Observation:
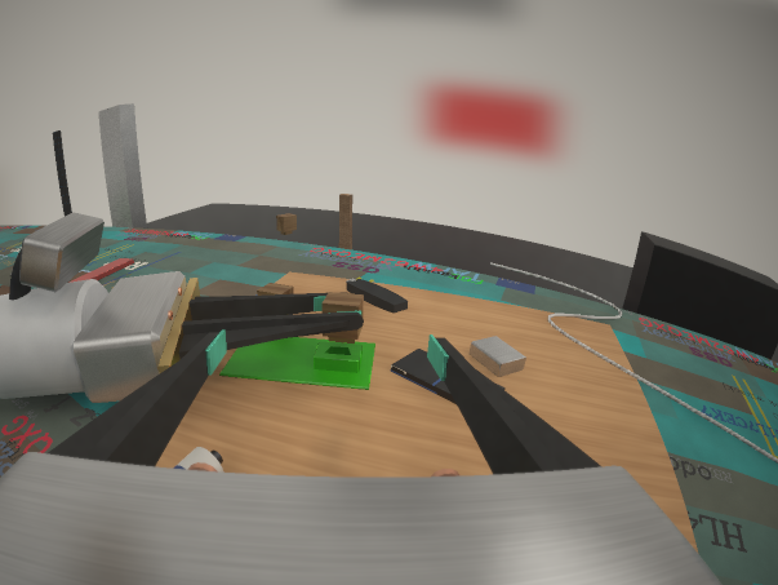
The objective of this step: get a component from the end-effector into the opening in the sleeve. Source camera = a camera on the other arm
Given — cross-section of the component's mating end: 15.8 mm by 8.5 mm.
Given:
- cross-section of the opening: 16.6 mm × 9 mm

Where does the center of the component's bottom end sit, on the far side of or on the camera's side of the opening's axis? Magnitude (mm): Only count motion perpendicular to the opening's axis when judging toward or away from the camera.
0.3 mm to the camera's side
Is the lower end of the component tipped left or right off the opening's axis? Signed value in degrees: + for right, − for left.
0
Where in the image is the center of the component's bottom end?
(342, 339)
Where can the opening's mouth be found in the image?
(338, 350)
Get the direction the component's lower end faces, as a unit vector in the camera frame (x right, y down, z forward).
[0.01, 0.85, 0.53]
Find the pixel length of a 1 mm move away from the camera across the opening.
0.8
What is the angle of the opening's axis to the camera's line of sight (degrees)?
60
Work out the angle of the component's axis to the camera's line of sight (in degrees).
62
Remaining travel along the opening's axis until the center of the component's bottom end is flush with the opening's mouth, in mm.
7.9 mm
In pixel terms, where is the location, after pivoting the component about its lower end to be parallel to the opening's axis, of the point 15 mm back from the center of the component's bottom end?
(343, 316)
